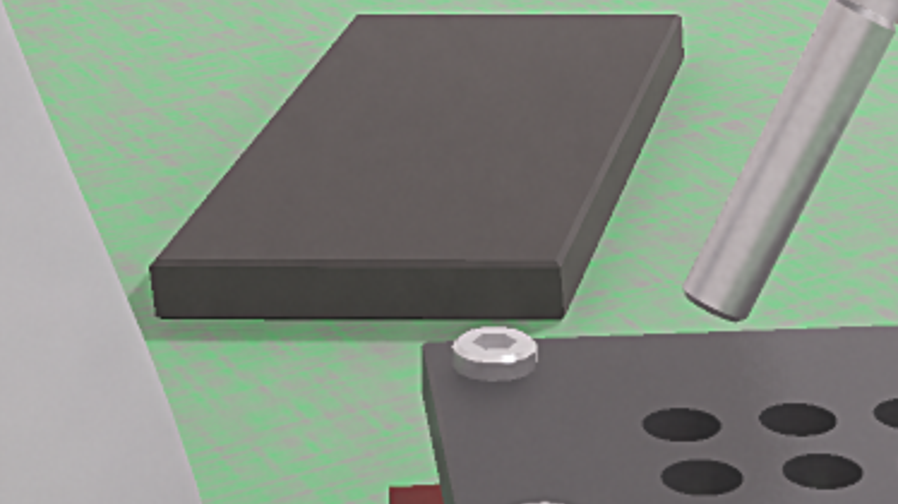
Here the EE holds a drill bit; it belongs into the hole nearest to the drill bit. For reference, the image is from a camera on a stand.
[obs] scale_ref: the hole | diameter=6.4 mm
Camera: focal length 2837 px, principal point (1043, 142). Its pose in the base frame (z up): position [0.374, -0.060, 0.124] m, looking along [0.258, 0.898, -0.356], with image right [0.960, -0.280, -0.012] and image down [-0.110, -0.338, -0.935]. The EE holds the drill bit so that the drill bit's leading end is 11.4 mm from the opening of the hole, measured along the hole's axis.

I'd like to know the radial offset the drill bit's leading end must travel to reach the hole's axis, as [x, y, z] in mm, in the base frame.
[-1.4, 2.9, 0.1]
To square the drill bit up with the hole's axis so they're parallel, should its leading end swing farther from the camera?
yes
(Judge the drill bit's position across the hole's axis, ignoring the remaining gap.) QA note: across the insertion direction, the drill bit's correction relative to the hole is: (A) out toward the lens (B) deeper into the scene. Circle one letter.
B
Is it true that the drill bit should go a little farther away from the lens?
Yes
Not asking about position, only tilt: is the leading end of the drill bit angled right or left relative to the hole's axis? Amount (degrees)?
left, 24 degrees
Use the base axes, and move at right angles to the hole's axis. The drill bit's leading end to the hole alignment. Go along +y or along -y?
+y
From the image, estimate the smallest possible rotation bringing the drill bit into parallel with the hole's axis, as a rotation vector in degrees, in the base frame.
[7, -26, -1]
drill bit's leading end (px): (711, 308)
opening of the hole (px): (681, 424)
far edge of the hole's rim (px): (682, 408)
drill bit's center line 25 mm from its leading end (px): (856, 28)
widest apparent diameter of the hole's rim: 80 px
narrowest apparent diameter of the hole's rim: 34 px
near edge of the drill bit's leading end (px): (713, 315)
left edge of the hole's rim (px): (641, 423)
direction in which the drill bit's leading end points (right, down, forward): [-0.46, 0.88, 0.06]
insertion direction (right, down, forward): [-0.08, 0.94, 0.33]
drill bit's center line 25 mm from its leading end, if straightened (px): (726, 5)
